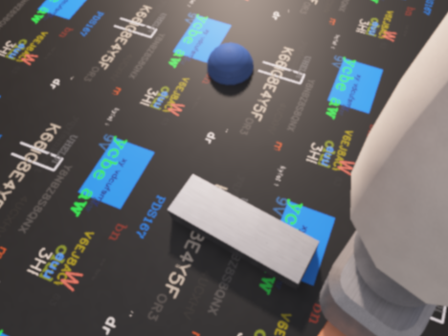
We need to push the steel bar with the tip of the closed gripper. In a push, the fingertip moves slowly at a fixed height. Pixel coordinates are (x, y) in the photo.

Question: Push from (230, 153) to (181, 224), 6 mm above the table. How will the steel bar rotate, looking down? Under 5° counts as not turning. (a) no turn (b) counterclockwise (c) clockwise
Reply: b

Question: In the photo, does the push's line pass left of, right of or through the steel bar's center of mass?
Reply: Left of it

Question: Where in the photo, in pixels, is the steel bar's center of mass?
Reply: (242, 229)
